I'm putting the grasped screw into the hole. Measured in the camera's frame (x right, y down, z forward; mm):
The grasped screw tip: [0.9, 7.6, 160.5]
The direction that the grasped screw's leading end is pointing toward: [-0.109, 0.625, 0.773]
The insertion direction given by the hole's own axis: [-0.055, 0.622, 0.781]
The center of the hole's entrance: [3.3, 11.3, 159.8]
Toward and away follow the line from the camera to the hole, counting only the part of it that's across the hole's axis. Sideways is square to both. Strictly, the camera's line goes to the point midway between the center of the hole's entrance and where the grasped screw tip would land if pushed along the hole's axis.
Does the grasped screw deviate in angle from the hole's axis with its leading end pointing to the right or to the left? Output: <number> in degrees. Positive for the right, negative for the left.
-3
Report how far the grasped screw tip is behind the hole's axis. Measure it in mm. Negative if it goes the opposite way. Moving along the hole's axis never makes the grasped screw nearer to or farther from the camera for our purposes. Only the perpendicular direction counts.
+3
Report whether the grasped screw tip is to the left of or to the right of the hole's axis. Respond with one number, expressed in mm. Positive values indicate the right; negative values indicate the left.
-3
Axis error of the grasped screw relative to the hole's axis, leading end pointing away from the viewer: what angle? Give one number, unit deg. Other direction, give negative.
-1
